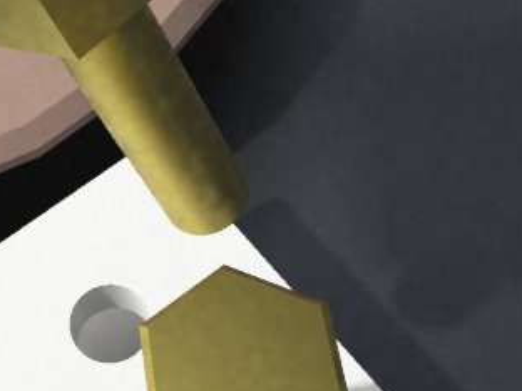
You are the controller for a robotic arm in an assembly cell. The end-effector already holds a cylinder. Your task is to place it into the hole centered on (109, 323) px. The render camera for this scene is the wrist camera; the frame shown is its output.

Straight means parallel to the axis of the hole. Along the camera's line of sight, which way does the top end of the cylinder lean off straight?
Away from the camera

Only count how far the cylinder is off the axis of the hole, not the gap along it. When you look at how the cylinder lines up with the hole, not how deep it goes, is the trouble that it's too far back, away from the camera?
Yes

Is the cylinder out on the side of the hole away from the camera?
Yes

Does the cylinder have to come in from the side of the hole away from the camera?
Yes

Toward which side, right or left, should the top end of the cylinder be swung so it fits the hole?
right

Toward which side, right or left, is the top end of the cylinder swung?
left

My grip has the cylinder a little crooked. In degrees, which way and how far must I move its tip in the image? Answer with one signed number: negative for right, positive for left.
14°

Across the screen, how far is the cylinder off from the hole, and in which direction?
9.4 mm to the right

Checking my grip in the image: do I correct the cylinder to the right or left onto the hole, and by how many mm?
Left, 9.4 mm

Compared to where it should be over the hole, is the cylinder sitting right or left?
right
